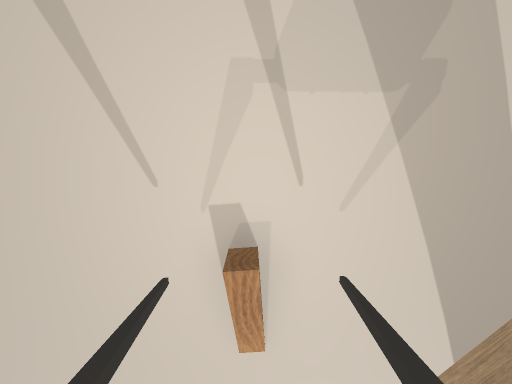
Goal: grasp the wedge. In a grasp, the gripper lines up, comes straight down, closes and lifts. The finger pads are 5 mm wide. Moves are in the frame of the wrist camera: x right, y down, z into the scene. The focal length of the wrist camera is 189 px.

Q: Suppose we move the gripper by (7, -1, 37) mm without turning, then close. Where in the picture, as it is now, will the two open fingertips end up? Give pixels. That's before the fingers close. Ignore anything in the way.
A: (198, 257) and (327, 256)

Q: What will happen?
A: It's held firmly, and lifts cleanly.
